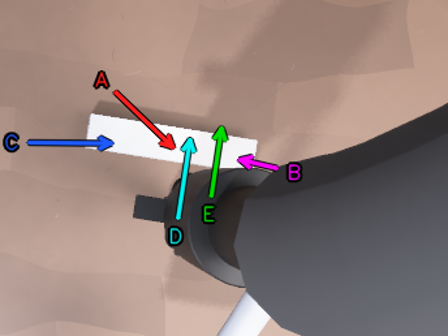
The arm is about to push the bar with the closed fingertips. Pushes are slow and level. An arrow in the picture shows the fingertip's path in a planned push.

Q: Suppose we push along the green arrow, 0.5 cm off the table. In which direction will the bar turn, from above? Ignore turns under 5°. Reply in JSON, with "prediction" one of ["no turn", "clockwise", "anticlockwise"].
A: {"prediction": "anticlockwise"}
